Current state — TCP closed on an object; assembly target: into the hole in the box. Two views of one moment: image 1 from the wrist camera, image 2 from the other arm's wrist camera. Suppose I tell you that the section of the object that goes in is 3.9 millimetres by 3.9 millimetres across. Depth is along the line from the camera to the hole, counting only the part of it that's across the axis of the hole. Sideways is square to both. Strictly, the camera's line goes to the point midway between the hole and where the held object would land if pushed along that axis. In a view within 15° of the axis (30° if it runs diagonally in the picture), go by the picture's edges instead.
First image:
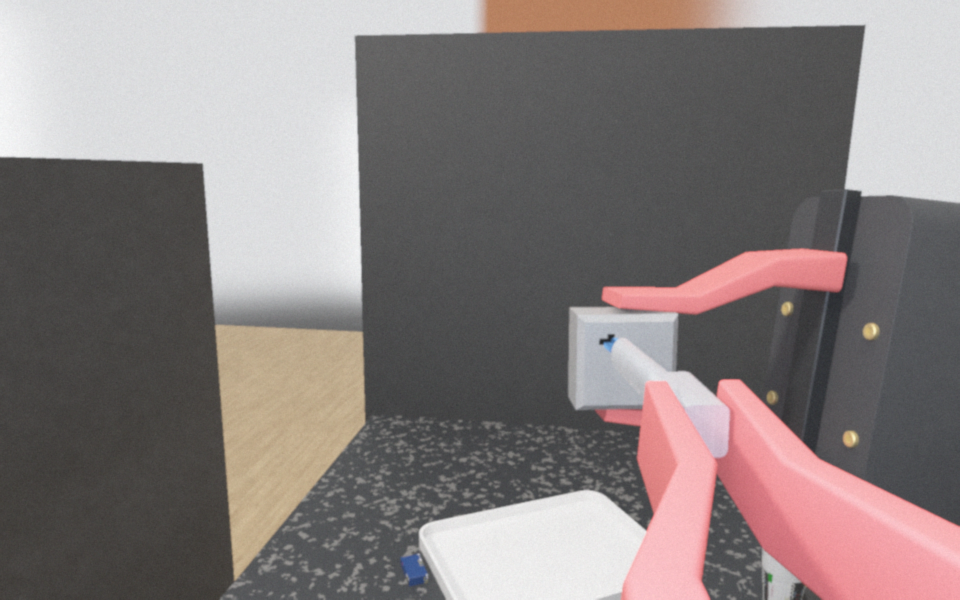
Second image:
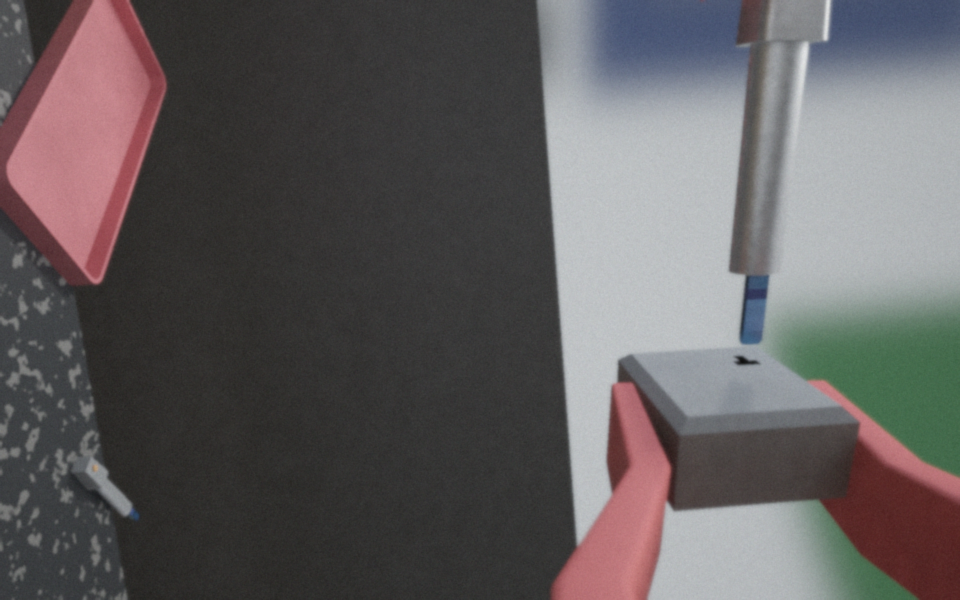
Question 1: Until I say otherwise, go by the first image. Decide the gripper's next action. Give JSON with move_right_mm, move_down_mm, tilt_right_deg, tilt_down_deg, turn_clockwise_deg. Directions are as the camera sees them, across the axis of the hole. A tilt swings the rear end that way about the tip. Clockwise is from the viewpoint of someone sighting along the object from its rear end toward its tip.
{"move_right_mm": 0.0, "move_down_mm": 0.2, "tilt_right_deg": 0, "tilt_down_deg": 0, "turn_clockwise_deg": 0}
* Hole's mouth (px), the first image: (606, 341)
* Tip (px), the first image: (609, 343)
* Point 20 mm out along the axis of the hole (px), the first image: (624, 357)
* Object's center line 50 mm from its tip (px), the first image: (664, 394)
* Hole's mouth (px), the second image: (743, 360)
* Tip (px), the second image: (746, 342)
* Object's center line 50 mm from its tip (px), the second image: (777, 63)
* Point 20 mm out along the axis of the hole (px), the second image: (754, 259)
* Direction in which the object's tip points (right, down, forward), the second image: [0.02, 0.96, 0.29]
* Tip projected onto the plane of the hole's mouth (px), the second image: (744, 360)
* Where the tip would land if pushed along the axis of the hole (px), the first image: (606, 341)

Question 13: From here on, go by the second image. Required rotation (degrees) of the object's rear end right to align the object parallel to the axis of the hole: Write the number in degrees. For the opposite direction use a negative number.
0

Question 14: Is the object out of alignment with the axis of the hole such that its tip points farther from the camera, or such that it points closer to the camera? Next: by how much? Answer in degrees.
0°
